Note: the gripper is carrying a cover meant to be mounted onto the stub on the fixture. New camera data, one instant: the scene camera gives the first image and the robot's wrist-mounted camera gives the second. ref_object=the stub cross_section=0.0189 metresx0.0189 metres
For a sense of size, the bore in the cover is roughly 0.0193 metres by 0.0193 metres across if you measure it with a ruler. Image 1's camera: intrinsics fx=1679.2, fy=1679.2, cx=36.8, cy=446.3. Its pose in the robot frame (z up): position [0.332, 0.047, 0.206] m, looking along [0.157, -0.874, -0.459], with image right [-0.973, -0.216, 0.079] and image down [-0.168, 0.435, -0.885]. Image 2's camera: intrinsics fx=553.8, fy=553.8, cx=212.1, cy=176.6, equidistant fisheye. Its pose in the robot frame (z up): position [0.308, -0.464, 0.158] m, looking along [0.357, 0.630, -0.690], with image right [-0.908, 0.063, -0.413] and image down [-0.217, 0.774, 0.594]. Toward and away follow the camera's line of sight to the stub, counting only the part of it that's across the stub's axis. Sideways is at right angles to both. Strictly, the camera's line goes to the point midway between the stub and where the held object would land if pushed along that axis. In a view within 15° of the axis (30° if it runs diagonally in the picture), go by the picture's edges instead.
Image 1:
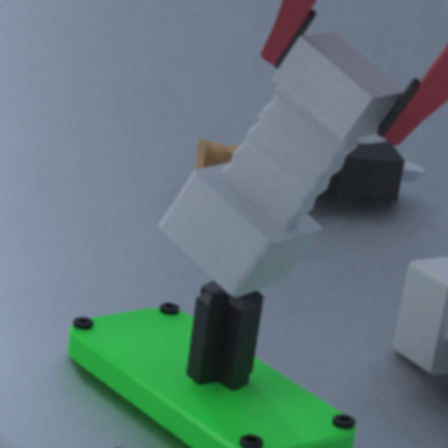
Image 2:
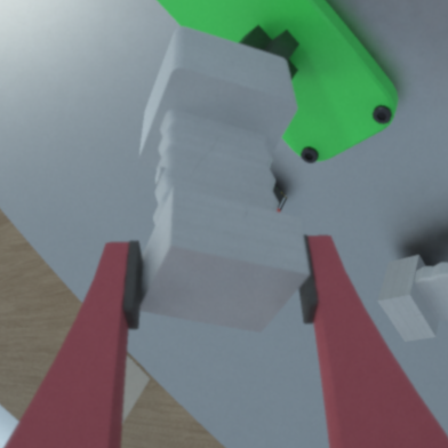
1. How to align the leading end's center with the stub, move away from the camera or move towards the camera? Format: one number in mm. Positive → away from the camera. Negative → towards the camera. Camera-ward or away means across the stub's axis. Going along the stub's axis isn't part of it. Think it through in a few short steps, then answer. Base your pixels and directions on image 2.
Image 2: leading end at (213, 88), stub at (241, 90)
Image 1: leading end at (221, 254), stub at (231, 290)
Let g be the gap along the axis, d the offset away from image 2's camera, and s the offset to the right in image 2
s ≈ -6.2 mm
In image 2 it looks 4.0 mm out along the axis: 0.61 g + 0.79 d + 0.03 s = 4.0
In image 1 it looks 9.5 mm out along the axis: 0.93 g - 0.28 d - 0.23 s = 9.5
Solving: g = 8.3 mm, d = -1.1 mm
So: 1.1
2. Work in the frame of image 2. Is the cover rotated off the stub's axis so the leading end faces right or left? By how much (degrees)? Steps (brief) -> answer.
Leading end at (213, 88)
50 mm back along its center line: (218, 235)
If it were straight, that would be at (110, 209)
The difference has a component of 99.1 px right
At about 5.07 px/mm, that's 99.1 / 5.07 = 19.5 mm
Its rear end leans asin(19.5 / 50) = 23° that way, so its leading end points left
So: 23° left
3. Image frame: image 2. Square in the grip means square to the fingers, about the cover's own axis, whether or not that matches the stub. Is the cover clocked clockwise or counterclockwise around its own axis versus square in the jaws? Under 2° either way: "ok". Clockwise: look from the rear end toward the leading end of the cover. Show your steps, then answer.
Across its leading end, its midline runs from (158, 72) to (266, 104)
Square in the fingers, that would run from (156, 90) to (271, 87)
So it's rolled about 22° clockwise
So: clockwise
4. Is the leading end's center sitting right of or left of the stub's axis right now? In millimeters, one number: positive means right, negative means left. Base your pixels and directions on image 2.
-6.2
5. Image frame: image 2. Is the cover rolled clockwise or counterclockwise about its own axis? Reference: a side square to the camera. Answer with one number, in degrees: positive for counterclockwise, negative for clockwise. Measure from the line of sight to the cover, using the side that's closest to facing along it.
-22
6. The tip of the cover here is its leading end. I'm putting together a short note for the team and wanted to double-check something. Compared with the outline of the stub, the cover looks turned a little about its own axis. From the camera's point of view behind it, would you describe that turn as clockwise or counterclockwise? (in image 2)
Counterclockwise
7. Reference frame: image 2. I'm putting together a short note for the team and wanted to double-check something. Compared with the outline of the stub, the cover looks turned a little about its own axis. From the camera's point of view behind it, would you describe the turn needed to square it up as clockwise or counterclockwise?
Clockwise
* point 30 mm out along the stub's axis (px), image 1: (245, 186)
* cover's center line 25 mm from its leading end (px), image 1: (270, 183)
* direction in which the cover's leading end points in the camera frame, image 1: [-0.47, 0.69, 0.55]
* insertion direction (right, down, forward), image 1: [-0.08, 0.88, 0.46]
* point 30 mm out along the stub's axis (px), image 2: (193, 152)
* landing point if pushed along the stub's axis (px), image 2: (226, 74)
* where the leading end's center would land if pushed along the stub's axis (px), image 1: (217, 282)
